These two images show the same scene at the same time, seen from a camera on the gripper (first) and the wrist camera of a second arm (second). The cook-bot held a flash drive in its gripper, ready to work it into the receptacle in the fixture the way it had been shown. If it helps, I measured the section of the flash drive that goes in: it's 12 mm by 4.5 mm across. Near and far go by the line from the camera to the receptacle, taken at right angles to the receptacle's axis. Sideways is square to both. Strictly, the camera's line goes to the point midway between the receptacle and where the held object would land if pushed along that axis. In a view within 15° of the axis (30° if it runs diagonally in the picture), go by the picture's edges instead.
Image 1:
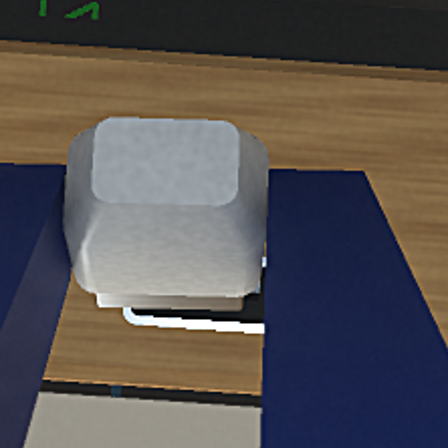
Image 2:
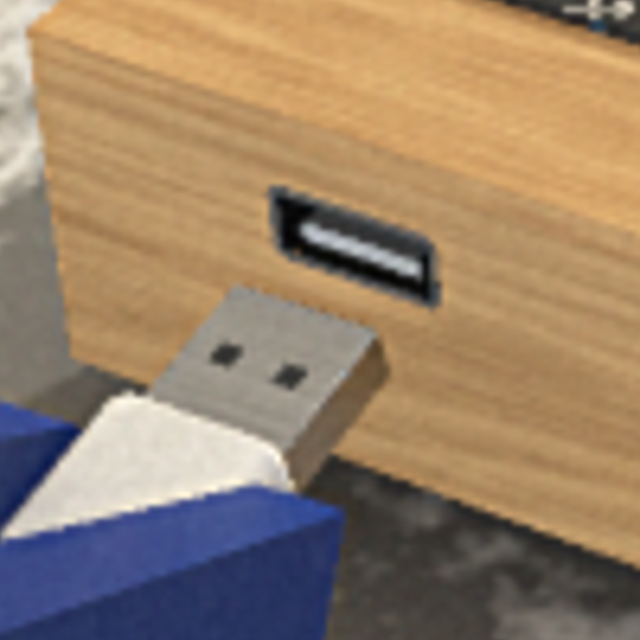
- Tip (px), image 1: (170,282)
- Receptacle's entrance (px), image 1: (204,291)
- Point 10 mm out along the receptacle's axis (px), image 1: (202,282)
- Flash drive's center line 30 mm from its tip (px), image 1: (166,163)
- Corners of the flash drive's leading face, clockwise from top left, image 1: (99,254), (243,258), (242,311), (96,307)
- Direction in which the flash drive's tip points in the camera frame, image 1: [-0.04, 0.42, 0.91]
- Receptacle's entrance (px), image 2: (353,246)
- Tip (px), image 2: (314,327)
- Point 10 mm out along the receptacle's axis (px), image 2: (269,330)
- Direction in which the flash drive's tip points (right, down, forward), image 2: [0.46, -0.59, 0.66]
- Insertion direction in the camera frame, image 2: [0.45, -0.44, 0.78]
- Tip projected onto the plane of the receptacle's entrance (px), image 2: (385,256)
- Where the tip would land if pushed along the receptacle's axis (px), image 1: (174,290)
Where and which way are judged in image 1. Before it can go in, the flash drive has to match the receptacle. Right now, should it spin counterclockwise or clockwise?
clockwise
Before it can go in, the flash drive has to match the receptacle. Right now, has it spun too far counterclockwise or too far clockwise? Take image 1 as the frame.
counterclockwise
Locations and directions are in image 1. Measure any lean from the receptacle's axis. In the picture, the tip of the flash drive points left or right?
left
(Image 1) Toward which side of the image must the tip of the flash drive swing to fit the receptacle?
Right
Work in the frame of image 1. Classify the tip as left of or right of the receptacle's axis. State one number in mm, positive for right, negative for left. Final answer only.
-2.6
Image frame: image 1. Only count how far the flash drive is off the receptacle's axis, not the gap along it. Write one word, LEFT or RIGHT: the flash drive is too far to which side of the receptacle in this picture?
LEFT
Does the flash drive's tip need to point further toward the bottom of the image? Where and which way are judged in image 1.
No
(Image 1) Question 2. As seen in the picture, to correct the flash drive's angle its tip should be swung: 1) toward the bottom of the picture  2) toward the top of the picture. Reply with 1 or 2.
2
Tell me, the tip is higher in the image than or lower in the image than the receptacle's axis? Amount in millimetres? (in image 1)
Higher, 0.1 mm
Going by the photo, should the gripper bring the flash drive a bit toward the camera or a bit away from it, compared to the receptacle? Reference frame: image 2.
A bit away from the camera, 1.7 mm.
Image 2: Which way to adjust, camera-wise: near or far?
Far.
